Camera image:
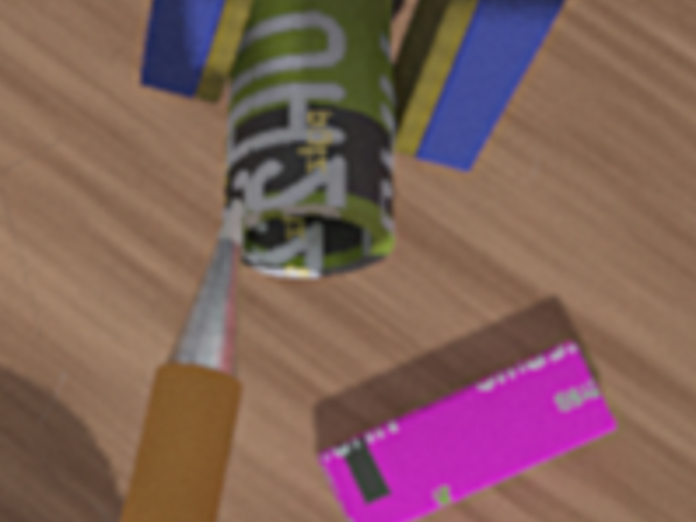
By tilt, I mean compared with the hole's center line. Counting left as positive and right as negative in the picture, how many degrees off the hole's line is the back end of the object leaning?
8°
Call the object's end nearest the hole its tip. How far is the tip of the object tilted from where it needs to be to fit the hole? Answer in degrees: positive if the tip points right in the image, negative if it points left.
+8°
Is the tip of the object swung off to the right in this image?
Yes.
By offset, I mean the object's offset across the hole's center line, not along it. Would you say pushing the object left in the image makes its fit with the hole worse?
Yes
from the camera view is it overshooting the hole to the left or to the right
to the left
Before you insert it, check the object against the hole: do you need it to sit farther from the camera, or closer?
Farther
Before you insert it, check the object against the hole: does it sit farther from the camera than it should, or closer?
Closer
